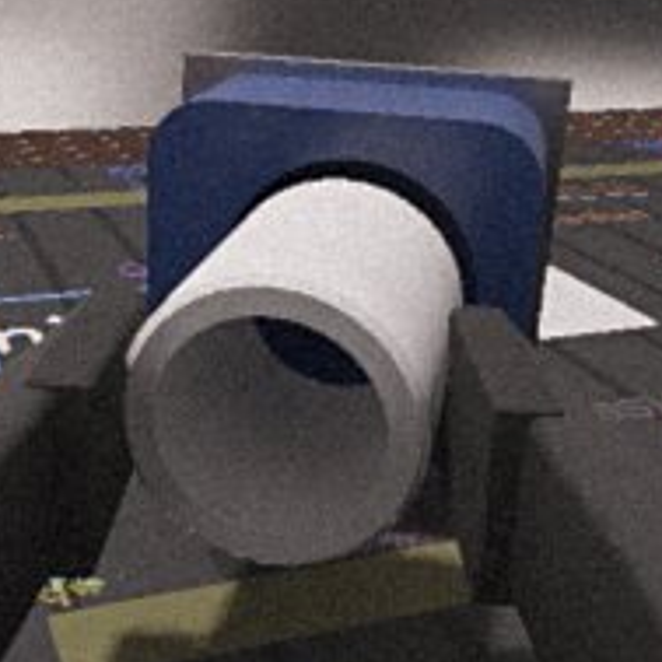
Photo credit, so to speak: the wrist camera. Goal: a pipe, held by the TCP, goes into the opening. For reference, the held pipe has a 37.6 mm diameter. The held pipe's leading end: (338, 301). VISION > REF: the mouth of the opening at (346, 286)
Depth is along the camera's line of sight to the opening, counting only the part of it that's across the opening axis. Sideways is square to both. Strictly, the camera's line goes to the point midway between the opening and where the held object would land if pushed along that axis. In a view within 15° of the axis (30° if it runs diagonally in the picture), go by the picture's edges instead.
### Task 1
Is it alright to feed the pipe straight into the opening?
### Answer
Yes. It's lined up and straight, so push it straight in.
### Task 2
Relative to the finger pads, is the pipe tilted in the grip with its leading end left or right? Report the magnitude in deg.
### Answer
Right, 11.0°
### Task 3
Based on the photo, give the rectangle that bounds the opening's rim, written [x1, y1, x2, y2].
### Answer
[223, 159, 476, 403]
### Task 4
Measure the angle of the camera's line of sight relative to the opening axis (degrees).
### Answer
20.6°
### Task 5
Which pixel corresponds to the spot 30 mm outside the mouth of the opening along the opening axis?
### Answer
(308, 355)
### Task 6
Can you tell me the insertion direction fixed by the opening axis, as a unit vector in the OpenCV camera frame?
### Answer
[0.23, -0.36, 0.90]
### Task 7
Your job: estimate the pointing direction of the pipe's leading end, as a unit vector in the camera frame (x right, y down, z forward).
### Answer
[0.23, -0.36, 0.90]
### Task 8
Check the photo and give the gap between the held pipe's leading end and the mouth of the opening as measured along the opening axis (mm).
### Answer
7.2 mm
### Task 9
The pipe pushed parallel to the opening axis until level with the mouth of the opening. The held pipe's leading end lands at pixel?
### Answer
(346, 287)
